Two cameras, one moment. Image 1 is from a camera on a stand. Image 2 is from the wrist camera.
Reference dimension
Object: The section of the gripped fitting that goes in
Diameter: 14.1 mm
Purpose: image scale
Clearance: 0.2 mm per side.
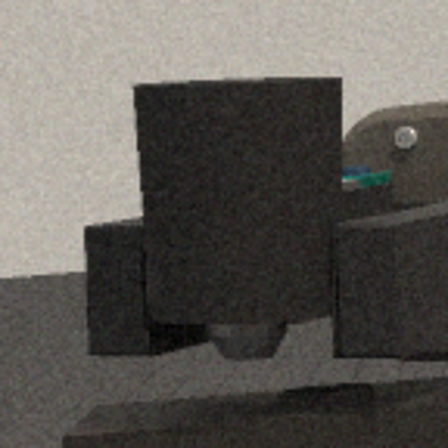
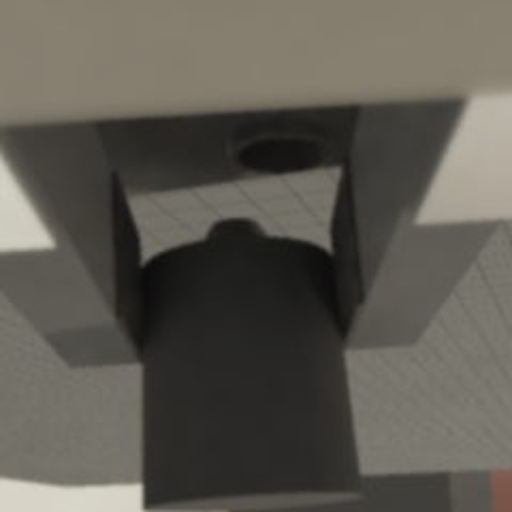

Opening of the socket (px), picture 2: (281, 156)
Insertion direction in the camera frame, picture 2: [-0.01, -0.96, 0.28]
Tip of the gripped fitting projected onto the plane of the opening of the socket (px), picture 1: (252, 400)
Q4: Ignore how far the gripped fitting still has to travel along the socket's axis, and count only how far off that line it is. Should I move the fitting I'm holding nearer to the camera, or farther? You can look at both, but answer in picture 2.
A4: I should move it nearer.
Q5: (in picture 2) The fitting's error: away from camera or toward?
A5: Away from the camera.
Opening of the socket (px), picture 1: (324, 389)
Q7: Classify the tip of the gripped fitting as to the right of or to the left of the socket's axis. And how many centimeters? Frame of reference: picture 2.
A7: 0.8 cm left
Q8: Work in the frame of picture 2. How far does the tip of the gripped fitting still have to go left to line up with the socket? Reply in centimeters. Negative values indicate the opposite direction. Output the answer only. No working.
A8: -0.8
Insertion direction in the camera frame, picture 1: [0.09, 1.00, 0.02]
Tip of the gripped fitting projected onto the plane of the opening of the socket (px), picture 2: (234, 186)
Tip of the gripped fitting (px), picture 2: (234, 225)
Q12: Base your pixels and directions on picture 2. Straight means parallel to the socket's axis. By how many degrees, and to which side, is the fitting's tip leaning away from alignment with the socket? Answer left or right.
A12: 3.1 degrees, left
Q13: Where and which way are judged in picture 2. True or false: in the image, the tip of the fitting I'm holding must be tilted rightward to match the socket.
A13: True
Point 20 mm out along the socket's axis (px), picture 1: (314, 277)
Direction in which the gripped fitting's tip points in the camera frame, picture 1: [0.04, 1.00, 0.04]
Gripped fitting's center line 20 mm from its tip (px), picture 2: (241, 335)
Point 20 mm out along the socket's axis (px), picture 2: (283, 270)
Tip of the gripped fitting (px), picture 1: (248, 357)
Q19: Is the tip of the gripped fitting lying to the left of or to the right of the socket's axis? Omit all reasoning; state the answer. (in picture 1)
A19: Left
